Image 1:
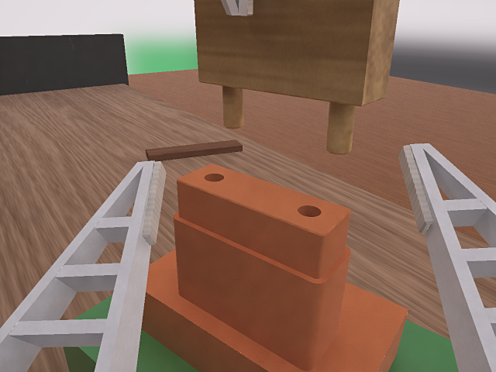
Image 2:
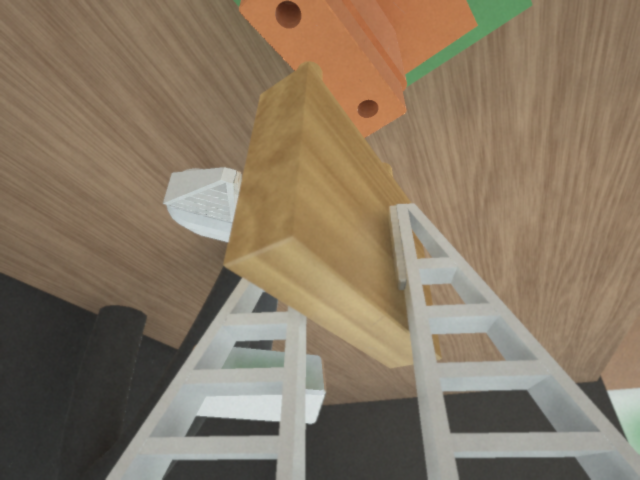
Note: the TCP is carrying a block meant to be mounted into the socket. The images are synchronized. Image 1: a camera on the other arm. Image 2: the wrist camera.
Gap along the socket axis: 20.6 mm
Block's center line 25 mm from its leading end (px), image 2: (351, 190)
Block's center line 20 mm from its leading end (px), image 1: (282, 67)
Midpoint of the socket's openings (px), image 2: (332, 67)
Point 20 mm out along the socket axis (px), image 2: (333, 108)
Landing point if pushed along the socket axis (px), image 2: (346, 84)
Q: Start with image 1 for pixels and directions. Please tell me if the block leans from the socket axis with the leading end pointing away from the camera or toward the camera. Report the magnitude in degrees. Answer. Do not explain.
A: Toward, 1°
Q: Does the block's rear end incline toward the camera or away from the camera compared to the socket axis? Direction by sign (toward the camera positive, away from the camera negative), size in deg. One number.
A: -1
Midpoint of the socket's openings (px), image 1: (257, 192)
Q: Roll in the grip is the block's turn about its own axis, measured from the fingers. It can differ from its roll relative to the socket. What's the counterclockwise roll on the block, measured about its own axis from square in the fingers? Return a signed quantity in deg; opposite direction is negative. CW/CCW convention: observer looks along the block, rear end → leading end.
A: 29
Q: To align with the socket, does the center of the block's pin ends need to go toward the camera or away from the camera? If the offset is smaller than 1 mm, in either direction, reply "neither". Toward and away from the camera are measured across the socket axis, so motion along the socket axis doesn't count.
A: Away
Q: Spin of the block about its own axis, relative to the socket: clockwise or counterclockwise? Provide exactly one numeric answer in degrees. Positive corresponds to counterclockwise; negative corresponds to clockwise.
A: -5
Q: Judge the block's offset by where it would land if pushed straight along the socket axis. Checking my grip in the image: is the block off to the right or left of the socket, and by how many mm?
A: Right, 6.1 mm
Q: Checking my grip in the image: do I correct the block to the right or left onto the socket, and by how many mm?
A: Left, 6.1 mm
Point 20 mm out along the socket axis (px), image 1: (260, 134)
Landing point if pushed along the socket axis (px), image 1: (276, 199)
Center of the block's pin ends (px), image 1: (280, 137)
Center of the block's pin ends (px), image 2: (349, 126)
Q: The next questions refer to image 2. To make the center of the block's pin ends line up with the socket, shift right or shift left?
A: Left
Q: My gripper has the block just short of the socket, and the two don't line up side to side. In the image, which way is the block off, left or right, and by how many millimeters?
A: Right, 4.2 mm
